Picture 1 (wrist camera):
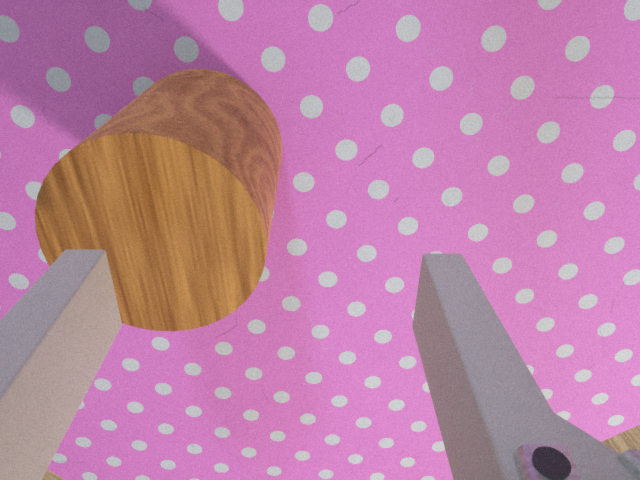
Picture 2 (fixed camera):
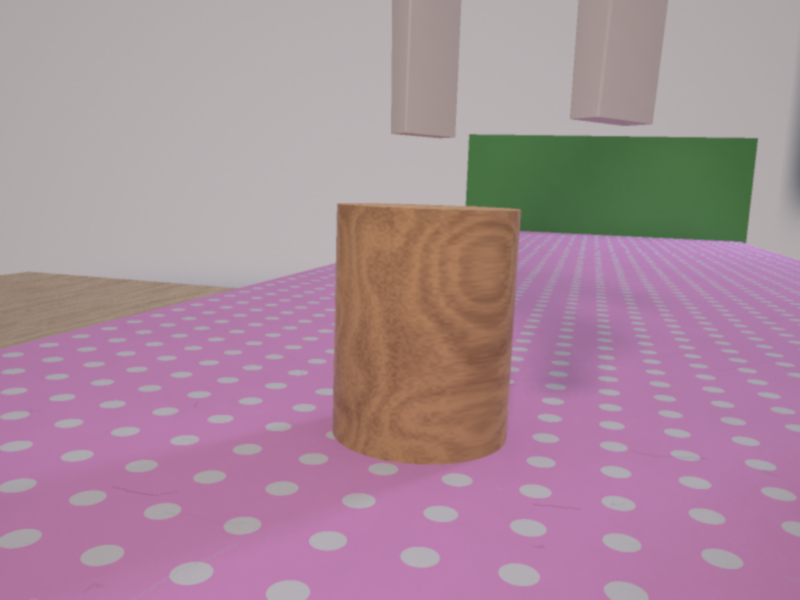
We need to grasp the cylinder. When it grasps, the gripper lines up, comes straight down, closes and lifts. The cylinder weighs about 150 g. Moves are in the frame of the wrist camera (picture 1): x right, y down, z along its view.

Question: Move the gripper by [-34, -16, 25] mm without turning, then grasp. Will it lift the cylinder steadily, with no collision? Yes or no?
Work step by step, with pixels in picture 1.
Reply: Open fingertips: [32, 225] and [282, 228]
Their height above the table: 75 mm
Way in: clear.
The fingers overlap it by 5 mm from their tips.
Width at the pads: 62 mm
Once gripped, the pads press on it head-on.
Weight: about 150 g
Center of mass: [185, 185], 2 mm horizontally from the middle of where it's gripped
The pads can hold that.
Answer: Yes
